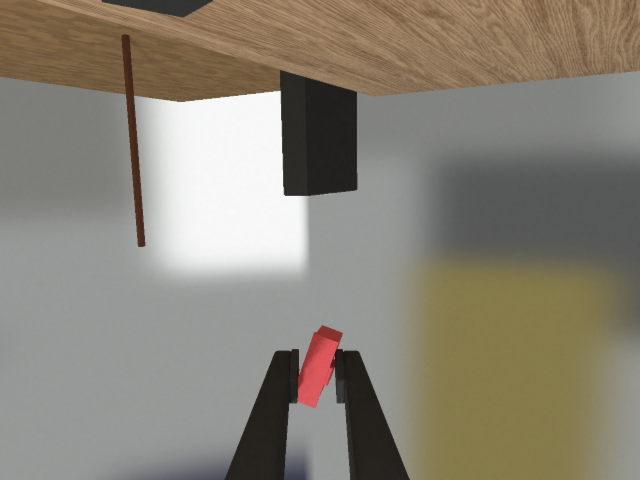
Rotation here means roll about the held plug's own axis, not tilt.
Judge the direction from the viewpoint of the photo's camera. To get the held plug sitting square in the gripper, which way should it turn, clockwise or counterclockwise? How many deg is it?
counterclockwise, 19.1°
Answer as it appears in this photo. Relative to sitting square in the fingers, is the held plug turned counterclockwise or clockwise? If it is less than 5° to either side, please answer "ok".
clockwise
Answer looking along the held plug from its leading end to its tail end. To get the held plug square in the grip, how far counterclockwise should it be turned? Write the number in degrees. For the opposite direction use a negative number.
-19.1
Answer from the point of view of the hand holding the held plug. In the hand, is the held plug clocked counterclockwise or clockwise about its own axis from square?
clockwise
